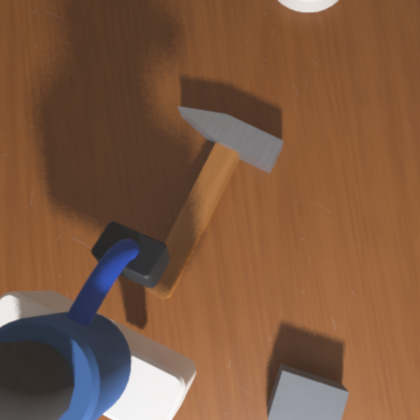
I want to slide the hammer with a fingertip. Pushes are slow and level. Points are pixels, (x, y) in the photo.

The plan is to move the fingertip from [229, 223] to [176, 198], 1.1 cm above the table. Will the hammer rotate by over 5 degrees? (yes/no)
yes
